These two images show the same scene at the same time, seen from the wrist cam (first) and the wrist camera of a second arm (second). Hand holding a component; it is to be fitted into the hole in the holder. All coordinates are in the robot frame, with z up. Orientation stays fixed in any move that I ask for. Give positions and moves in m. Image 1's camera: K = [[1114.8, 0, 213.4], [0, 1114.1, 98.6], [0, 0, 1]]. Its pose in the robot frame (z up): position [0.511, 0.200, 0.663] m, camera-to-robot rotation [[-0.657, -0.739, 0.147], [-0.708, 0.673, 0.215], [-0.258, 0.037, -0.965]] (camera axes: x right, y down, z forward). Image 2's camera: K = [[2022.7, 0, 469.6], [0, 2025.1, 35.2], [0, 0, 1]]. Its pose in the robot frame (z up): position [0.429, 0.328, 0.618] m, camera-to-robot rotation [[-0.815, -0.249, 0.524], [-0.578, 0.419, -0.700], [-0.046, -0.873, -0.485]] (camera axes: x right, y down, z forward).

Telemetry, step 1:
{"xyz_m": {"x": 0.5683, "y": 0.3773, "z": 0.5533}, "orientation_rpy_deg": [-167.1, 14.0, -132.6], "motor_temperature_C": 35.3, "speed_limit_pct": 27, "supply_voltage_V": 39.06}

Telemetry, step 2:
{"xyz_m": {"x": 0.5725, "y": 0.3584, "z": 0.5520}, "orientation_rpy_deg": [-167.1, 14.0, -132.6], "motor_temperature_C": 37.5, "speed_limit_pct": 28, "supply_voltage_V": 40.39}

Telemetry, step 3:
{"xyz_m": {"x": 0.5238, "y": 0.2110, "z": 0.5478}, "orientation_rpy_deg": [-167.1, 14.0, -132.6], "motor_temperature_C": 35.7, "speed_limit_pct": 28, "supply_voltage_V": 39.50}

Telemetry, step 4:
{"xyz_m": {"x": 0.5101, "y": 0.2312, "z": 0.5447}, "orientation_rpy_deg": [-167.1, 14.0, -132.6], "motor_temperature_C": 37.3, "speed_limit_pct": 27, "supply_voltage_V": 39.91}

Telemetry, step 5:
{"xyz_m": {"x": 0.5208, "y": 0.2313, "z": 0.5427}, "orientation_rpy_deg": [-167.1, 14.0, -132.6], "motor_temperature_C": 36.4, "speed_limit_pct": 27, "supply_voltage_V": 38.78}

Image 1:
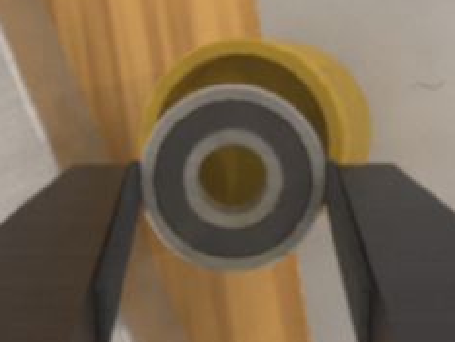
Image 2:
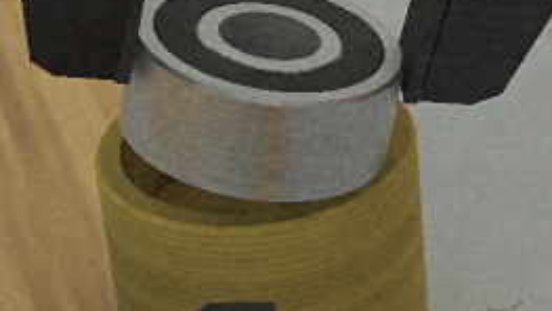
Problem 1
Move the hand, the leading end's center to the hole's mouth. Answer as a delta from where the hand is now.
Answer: {"x": 0.0021, "y": -0.0023, "z": -0.0026}

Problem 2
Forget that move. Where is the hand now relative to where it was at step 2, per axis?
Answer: {"x": -0.0517, "y": -0.1271, "z": -0.0093}

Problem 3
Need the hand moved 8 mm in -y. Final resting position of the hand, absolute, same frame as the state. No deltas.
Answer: {"x": 0.5208, "y": 0.2233, "z": 0.5427}
